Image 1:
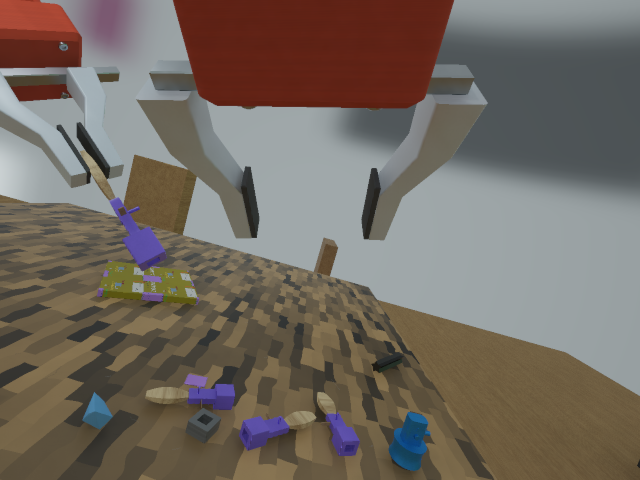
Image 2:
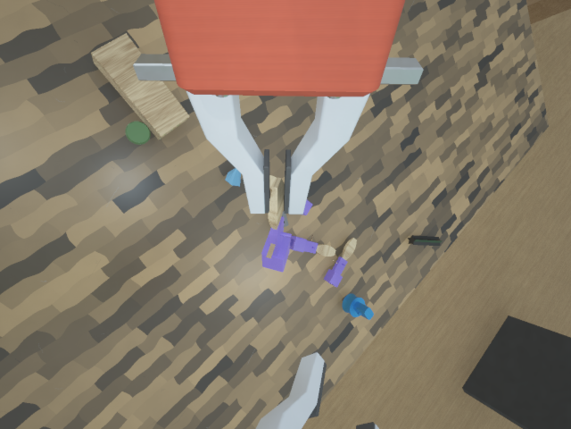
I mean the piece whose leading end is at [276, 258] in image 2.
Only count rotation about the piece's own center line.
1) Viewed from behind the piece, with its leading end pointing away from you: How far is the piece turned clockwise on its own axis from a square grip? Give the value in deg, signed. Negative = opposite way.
16
